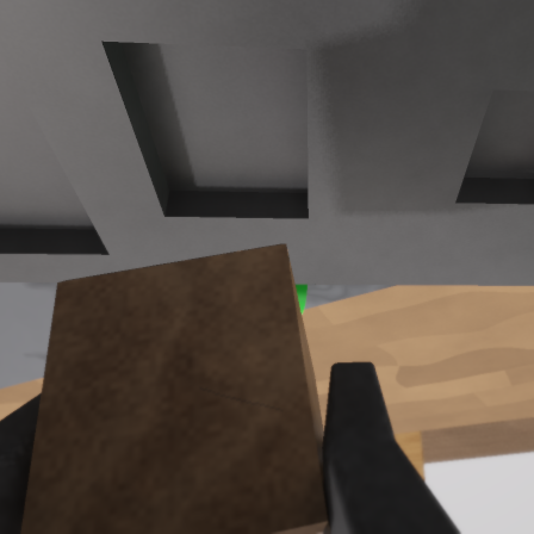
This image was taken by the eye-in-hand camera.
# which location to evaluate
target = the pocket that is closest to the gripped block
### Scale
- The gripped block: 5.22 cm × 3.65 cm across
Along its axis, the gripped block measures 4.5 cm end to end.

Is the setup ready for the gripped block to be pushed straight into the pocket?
Not yet. Tilt the gripped block's back end 8° left and 5° away from the camera, pivoting on its leading end. Twist it 5° clockwise, as seen from its back end. Move the gripped block 3 mm left and 8 mm towards the camera. Then push it straight in.
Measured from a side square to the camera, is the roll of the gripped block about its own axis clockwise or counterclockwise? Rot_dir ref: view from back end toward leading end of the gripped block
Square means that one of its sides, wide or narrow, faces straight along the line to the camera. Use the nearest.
counterclockwise
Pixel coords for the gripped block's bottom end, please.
[212, 334]
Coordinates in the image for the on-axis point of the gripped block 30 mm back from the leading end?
[219, 489]
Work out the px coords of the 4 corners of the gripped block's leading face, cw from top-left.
[66, 280], [281, 243], [310, 370], [163, 399]
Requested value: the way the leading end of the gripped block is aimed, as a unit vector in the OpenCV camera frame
[-0.19, -0.79, 0.58]
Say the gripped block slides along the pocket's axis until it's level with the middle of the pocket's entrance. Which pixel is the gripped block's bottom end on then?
[232, 171]
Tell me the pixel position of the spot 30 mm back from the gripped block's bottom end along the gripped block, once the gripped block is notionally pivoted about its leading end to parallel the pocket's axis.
[192, 495]
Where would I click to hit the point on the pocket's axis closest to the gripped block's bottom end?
[200, 315]
